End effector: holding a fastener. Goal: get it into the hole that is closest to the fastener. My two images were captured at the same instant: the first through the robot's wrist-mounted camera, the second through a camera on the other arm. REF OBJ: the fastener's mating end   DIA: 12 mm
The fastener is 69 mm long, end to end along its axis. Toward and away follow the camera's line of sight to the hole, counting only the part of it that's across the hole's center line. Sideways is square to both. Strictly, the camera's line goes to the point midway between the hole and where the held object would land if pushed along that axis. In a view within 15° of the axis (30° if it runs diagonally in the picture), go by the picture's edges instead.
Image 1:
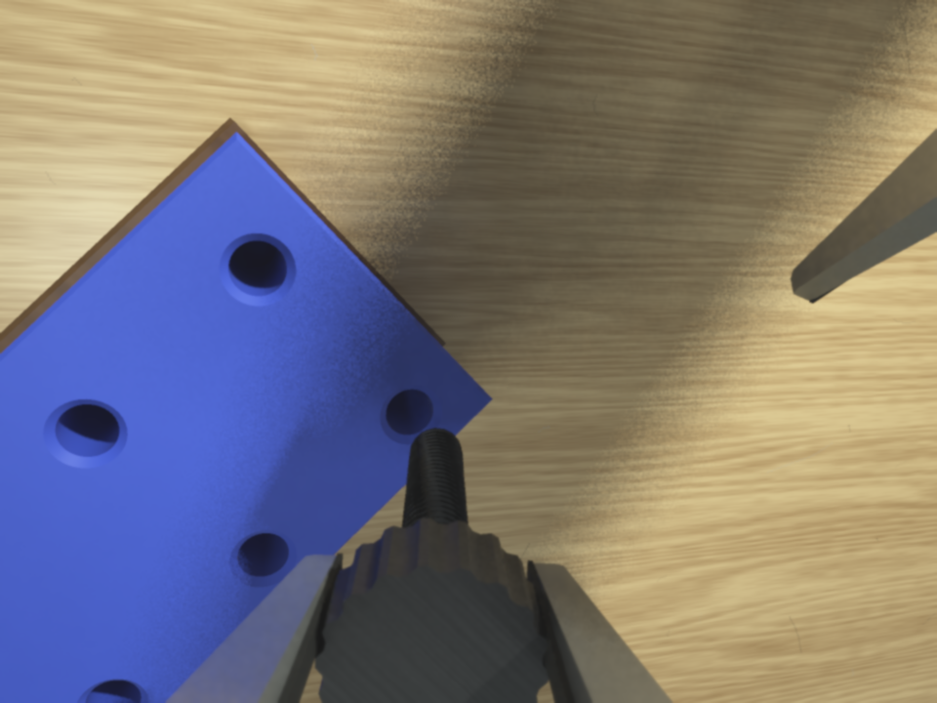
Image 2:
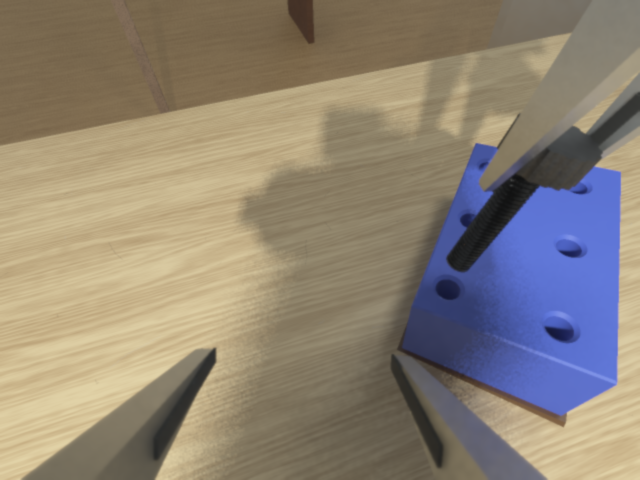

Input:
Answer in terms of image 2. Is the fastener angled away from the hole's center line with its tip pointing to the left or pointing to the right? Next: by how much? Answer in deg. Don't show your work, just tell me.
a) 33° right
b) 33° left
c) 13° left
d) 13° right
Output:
c
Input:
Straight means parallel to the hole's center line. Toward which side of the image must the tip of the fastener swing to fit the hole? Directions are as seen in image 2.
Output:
Right
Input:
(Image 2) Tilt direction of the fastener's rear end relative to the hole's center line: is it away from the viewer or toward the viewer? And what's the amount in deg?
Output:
away, 11°
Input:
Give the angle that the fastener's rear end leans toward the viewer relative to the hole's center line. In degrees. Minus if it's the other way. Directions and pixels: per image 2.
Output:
-11
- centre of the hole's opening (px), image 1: [411, 415]
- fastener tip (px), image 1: [436, 451]
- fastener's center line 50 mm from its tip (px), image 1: [434, 580]
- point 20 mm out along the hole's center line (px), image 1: [433, 447]
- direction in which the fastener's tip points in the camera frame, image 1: [-0.04, -0.24, 0.97]
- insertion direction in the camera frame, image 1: [-0.32, -0.28, 0.91]
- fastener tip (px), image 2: [457, 262]
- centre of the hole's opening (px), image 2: [448, 287]
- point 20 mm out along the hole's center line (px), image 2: [456, 265]
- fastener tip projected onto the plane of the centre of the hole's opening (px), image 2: [448, 287]
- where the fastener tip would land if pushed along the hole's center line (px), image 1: [411, 414]
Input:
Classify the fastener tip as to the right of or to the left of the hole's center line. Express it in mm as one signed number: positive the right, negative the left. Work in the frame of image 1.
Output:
0
